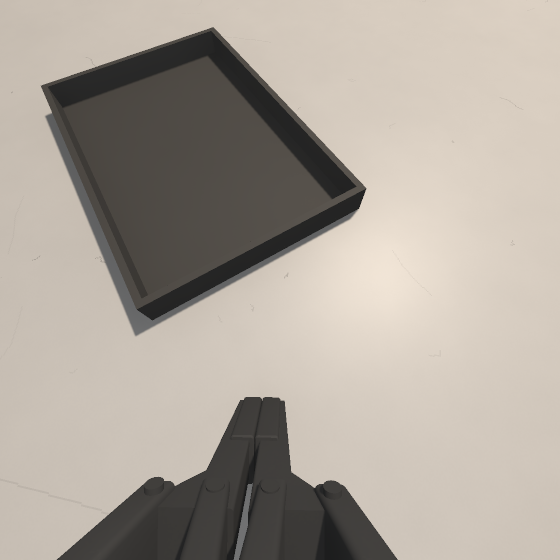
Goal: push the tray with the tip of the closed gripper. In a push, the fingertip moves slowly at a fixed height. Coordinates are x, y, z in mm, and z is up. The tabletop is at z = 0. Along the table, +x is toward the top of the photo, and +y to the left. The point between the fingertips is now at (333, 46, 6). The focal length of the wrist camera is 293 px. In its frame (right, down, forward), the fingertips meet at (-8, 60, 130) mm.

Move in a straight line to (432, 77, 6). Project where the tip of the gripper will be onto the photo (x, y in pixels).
(212, 228)

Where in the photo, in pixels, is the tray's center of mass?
(191, 148)

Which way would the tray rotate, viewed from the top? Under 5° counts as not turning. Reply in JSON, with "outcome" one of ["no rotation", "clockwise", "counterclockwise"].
{"outcome": "no rotation"}

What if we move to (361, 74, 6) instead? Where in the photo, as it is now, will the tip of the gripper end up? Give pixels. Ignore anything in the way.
(204, 353)
